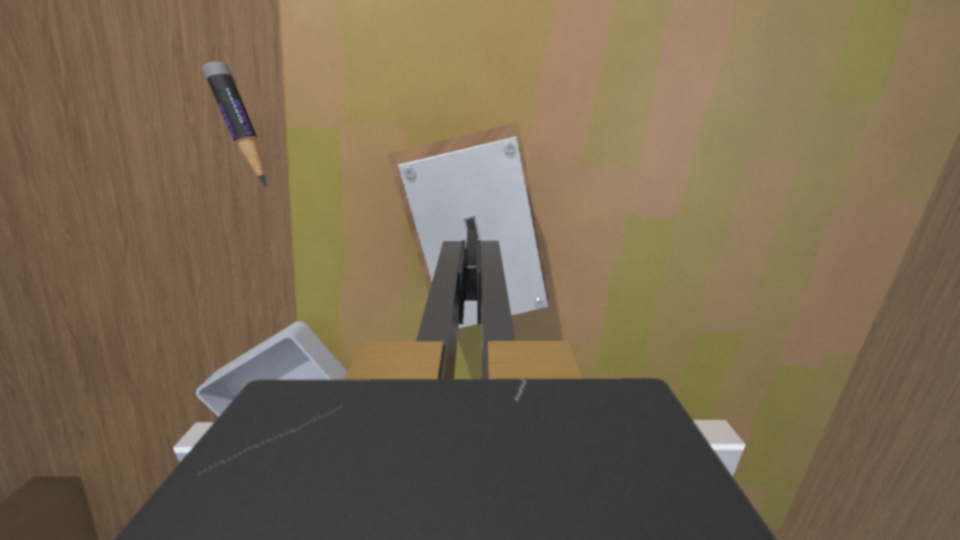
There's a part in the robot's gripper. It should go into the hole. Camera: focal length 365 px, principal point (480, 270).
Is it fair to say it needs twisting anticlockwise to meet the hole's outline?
Yes
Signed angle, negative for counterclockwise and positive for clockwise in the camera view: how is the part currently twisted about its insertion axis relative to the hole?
13°
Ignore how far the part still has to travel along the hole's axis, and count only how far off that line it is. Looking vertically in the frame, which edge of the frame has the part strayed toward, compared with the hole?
The top edge
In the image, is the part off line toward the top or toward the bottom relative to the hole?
Toward the top
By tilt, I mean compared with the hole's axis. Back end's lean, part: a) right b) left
b
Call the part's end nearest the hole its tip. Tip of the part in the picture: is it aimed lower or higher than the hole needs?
higher
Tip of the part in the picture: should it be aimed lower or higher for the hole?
lower
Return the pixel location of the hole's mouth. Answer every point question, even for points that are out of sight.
(472, 231)
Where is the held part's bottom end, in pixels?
(472, 243)
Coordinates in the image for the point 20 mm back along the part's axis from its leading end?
(471, 258)
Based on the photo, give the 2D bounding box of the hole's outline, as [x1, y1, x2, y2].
[465, 218, 479, 244]
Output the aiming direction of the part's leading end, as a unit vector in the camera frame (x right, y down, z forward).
[-0.01, -0.39, 0.92]
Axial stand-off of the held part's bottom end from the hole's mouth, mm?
Hard to tell from nearly end-on: probably 43 to 67 mm. A look from the side would settle it.
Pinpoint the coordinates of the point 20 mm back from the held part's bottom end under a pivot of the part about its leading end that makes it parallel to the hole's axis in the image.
(475, 253)
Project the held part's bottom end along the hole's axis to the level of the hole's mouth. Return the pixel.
(467, 225)
